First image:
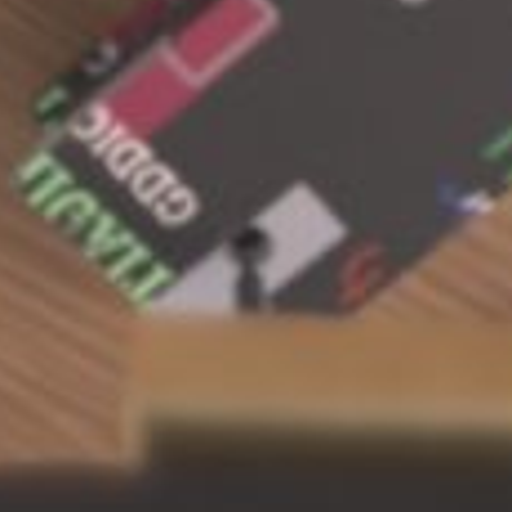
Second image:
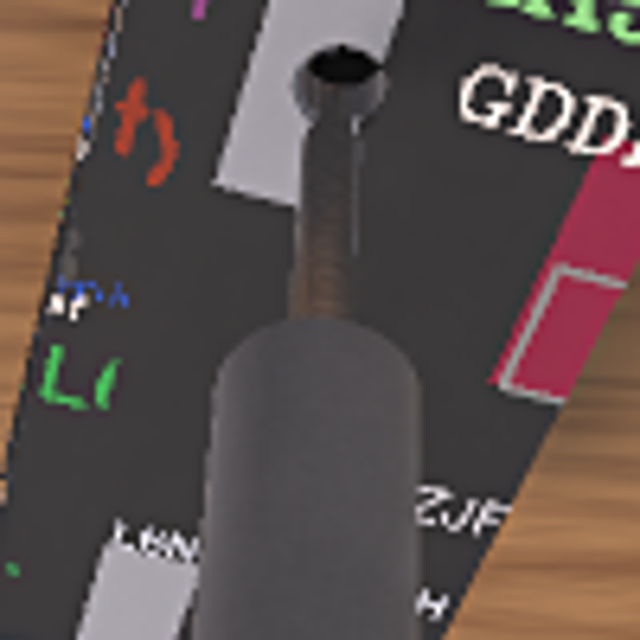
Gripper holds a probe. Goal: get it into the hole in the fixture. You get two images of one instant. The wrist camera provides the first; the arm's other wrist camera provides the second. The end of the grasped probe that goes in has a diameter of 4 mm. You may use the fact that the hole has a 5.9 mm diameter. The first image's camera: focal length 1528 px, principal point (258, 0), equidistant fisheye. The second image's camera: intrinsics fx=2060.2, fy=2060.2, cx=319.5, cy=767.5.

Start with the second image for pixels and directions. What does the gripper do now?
It's lined up and straight, so push it straight in.

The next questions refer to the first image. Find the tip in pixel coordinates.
(247, 261)

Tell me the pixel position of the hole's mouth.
(245, 247)

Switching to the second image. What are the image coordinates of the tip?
(333, 95)

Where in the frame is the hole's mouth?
(342, 88)

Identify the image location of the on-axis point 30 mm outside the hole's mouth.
(329, 376)

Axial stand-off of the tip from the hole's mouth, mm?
2 mm

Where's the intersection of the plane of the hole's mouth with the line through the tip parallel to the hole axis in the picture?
(334, 80)

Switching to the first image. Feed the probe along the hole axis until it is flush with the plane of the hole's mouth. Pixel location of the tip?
(247, 253)
